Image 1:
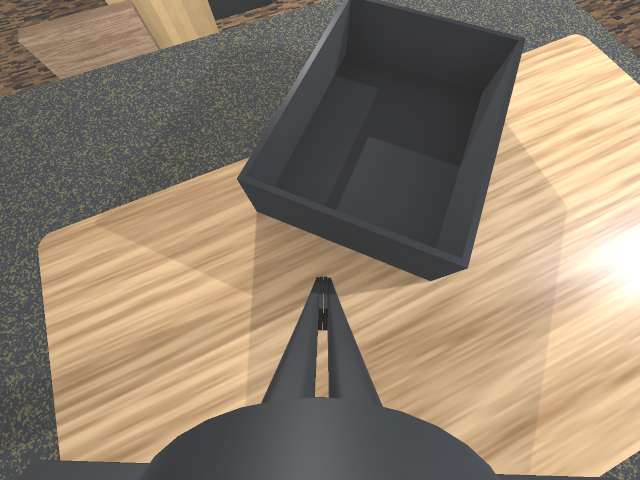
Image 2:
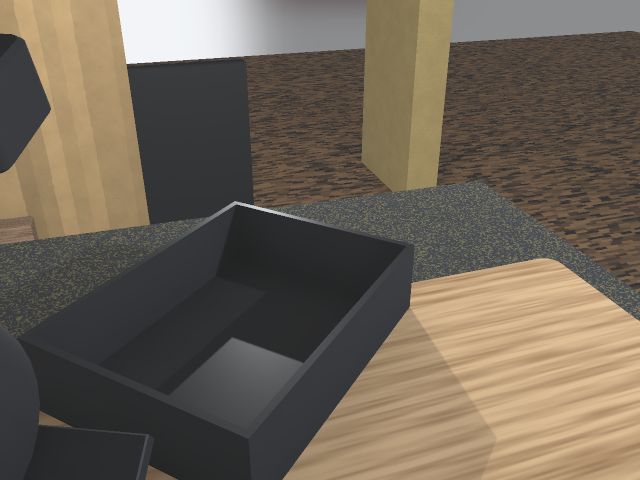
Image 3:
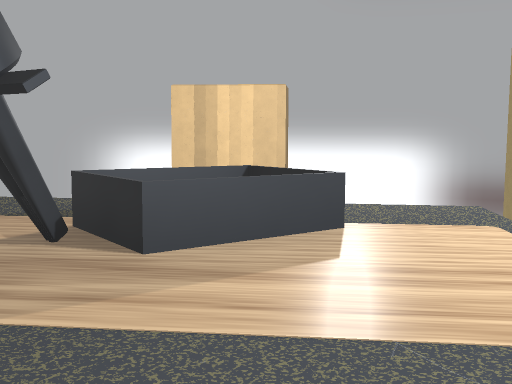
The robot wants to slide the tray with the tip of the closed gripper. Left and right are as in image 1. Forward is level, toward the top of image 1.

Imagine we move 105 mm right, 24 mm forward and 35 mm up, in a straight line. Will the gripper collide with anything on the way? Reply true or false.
true

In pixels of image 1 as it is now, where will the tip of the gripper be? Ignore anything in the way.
(505, 234)

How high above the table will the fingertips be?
40 mm

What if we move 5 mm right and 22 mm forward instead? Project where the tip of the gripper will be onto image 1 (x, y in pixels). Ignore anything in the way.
(331, 254)

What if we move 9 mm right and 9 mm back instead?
(336, 299)

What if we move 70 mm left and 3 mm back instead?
(221, 290)

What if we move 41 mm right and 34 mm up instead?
(397, 277)

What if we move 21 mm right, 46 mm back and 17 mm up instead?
(361, 365)
